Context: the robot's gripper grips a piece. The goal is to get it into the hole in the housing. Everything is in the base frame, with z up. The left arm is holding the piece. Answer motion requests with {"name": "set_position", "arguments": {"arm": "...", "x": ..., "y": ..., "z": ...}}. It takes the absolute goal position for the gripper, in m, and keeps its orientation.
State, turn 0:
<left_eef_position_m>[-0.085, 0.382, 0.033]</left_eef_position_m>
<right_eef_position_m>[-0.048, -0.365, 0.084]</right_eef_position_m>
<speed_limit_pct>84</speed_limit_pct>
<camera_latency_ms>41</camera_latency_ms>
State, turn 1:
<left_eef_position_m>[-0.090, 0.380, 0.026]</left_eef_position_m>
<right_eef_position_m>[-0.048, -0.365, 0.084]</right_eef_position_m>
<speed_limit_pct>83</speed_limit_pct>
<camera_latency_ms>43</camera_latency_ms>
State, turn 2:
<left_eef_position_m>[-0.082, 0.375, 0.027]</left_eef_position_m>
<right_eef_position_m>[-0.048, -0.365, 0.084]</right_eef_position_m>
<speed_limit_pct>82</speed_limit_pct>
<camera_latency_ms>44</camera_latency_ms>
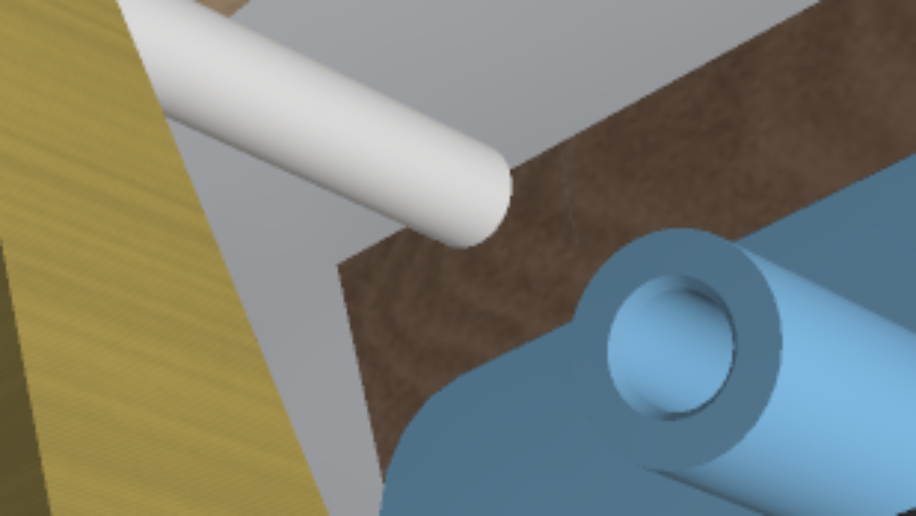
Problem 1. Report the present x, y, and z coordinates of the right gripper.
[-0.048, -0.365, 0.084]
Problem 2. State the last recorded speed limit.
82%
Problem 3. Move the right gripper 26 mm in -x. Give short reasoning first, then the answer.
Now at [-0.048, -0.365, 0.084]
Move by [-0.026, 0.000, 0.000]
x: -0.048 - 0.026 = -0.074
y: -0.365 + 0.000 = -0.365
z: 0.084 + 0.000 = 0.084
Answer: {"name": "set_position", "arguments": {"arm": "right", "x": -0.074, "y": -0.365, "z": 0.084}}
